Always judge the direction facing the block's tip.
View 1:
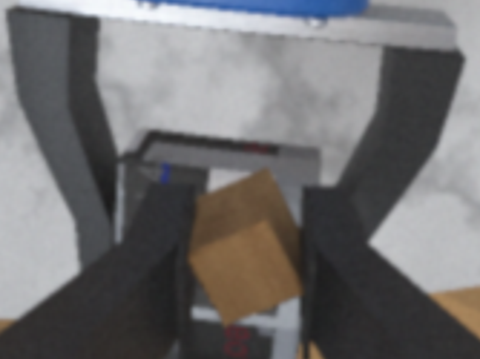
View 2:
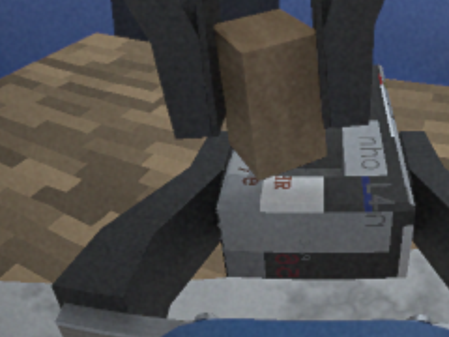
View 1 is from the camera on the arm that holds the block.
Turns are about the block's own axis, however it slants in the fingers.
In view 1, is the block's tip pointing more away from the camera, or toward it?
Away
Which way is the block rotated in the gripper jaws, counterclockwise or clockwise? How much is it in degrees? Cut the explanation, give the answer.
27° clockwise
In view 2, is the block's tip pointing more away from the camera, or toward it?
Away
